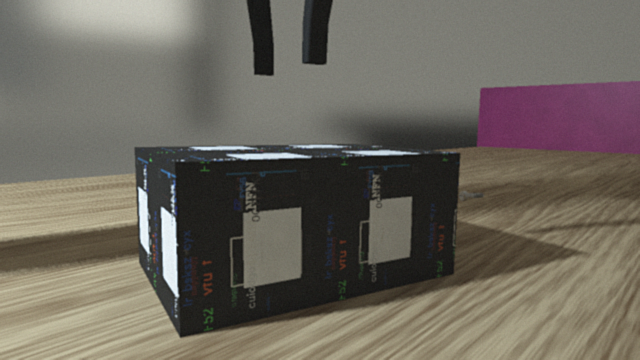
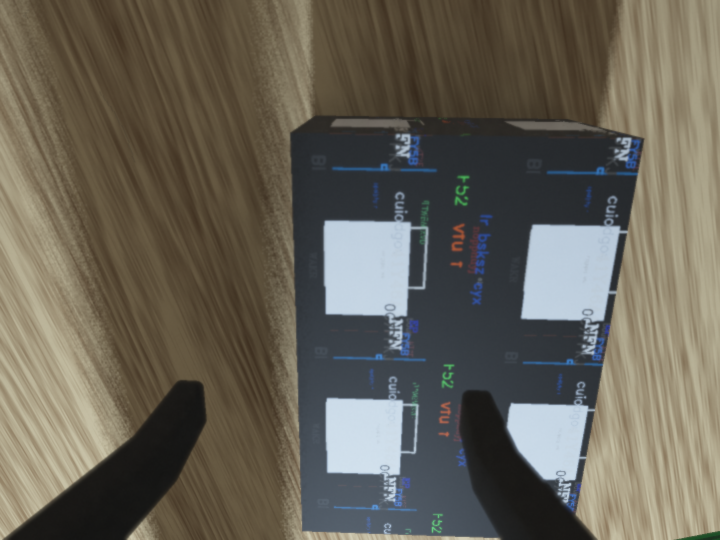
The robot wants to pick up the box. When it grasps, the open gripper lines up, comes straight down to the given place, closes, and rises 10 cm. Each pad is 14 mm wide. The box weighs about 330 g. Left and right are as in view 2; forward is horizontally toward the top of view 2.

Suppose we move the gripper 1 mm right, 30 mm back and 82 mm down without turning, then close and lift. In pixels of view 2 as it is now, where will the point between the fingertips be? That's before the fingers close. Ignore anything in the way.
(351, 359)

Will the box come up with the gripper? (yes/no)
no
